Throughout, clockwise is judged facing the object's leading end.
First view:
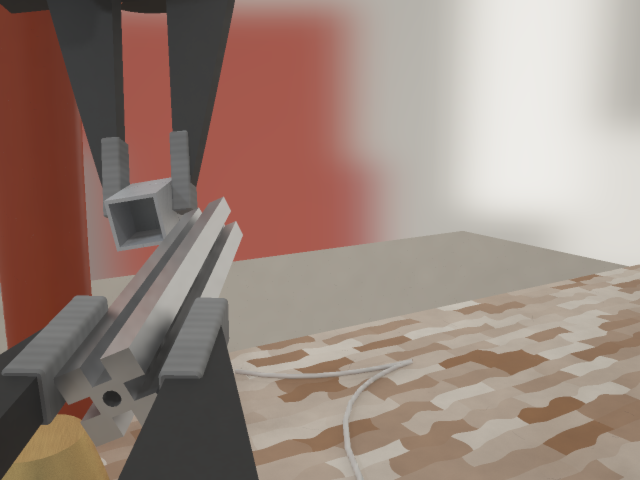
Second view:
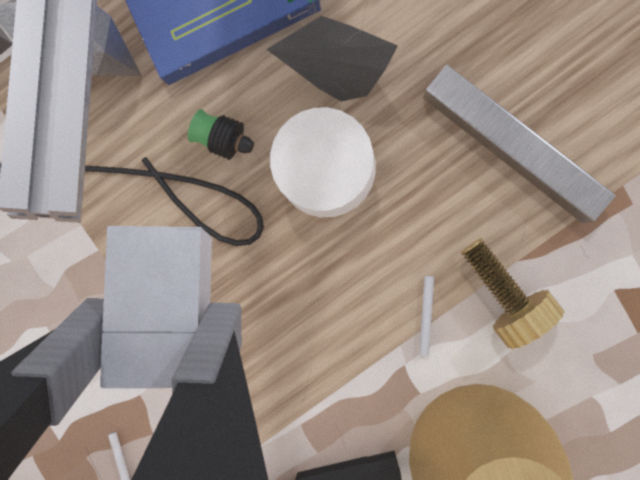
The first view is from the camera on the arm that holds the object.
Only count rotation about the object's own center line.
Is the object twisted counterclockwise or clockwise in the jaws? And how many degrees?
25° clockwise
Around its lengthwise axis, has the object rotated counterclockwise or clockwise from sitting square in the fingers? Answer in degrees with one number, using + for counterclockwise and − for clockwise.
-25
